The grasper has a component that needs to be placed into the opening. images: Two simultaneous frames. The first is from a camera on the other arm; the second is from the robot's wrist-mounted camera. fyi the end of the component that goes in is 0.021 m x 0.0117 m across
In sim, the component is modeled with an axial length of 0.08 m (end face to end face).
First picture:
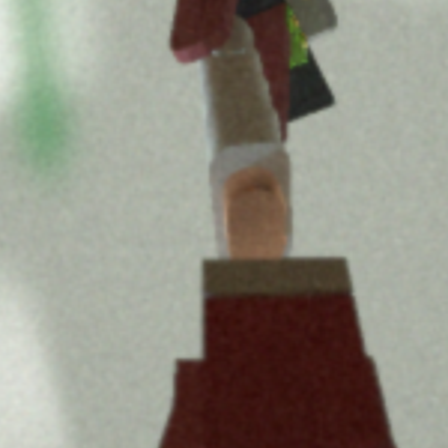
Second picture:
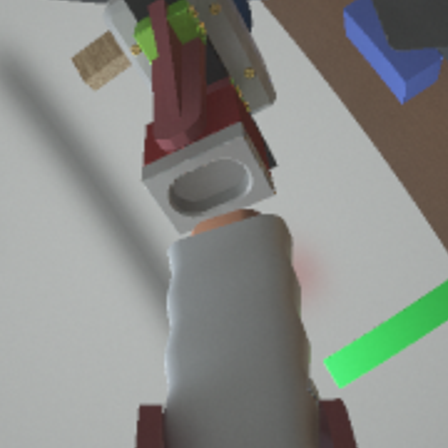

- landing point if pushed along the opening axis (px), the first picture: (262, 307)
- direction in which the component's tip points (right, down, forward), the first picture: [0.06, 0.52, -0.85]
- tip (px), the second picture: (229, 229)
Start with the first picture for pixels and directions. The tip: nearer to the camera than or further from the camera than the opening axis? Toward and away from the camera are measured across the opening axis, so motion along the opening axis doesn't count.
nearer
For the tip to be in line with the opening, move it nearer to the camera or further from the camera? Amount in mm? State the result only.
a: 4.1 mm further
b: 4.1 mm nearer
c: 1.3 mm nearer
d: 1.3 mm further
a
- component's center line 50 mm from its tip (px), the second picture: (239, 398)
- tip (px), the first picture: (256, 231)
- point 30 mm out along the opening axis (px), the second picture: (215, 258)
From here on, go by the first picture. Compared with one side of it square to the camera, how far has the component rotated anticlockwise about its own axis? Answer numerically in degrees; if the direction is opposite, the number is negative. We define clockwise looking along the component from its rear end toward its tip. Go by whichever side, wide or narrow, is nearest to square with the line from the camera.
5
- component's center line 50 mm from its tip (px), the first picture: (233, 109)
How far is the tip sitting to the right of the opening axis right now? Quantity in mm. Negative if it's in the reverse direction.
-0.9
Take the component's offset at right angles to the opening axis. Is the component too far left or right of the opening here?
left
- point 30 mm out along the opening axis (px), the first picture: (259, 212)
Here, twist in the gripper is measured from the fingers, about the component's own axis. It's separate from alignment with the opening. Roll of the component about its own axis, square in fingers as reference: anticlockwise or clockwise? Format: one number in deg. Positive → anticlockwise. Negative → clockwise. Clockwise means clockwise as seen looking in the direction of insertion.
23
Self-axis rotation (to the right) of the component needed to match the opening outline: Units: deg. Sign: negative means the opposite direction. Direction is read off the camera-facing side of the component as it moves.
5
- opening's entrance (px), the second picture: (209, 188)
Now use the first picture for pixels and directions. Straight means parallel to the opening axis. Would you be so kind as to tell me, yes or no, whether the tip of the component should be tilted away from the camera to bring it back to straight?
Yes
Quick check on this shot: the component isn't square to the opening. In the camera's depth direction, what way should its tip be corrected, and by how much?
Away from the camera, 3°
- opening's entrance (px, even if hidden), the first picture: (268, 322)
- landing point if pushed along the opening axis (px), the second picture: (224, 186)
